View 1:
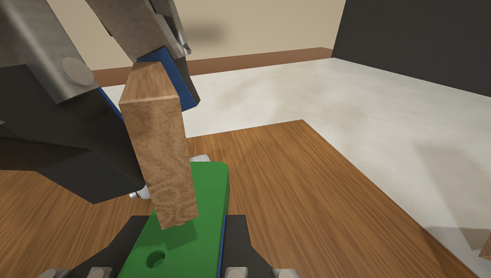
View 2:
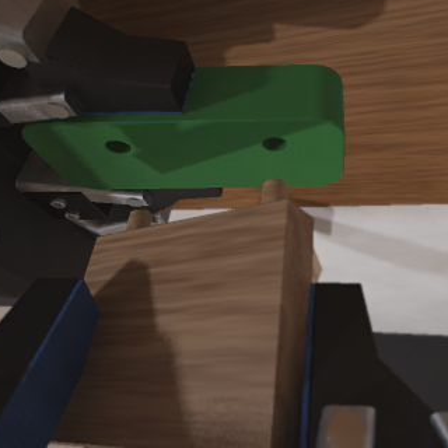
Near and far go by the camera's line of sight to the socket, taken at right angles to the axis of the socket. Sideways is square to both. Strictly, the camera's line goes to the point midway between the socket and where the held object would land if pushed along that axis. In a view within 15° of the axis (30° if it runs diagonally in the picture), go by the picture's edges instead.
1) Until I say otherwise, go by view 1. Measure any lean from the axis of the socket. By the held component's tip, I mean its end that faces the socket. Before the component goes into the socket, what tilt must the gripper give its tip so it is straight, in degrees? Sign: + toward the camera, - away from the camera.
+2°

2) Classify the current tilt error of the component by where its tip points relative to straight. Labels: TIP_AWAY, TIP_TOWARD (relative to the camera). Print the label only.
TIP_AWAY

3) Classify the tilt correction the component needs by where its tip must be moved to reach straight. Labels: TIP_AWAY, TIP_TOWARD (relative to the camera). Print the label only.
TIP_TOWARD

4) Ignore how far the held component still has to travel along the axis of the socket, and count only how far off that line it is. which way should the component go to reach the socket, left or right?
left

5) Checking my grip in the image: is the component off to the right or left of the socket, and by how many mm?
Right, 2.7 mm

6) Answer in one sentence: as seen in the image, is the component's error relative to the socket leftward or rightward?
Its error is rightward.

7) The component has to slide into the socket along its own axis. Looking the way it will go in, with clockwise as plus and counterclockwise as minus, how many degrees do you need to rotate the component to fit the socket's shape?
+26°

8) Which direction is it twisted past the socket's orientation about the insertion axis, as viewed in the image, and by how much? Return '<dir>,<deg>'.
counterclockwise,26

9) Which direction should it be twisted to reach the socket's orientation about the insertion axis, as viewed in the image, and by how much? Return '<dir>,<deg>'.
clockwise,26

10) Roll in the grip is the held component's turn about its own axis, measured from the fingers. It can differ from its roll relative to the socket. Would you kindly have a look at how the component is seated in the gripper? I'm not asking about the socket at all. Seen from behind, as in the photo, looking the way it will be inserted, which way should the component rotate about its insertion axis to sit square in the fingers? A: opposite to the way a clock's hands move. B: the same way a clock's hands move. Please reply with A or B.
B

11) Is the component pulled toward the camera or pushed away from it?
pushed

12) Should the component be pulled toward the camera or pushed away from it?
pulled

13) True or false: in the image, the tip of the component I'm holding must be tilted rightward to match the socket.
True

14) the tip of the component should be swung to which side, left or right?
right

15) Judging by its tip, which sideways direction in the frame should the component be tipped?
Right
